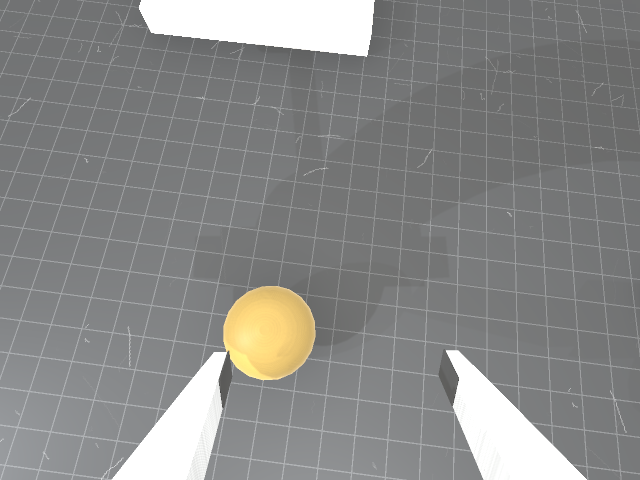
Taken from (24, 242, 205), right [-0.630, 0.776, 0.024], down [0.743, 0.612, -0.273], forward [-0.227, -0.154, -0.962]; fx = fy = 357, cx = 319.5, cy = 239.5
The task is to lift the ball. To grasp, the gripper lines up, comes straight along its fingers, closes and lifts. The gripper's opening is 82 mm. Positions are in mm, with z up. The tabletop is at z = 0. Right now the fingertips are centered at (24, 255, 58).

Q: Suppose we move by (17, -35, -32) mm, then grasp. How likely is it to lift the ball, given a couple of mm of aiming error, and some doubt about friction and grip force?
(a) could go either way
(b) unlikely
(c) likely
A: a

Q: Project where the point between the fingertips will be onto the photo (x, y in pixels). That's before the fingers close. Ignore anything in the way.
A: (252, 340)

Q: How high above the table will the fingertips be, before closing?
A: 26 mm

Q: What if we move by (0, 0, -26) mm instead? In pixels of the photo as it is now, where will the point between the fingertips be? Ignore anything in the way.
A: (332, 359)

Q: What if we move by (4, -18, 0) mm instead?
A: (294, 339)
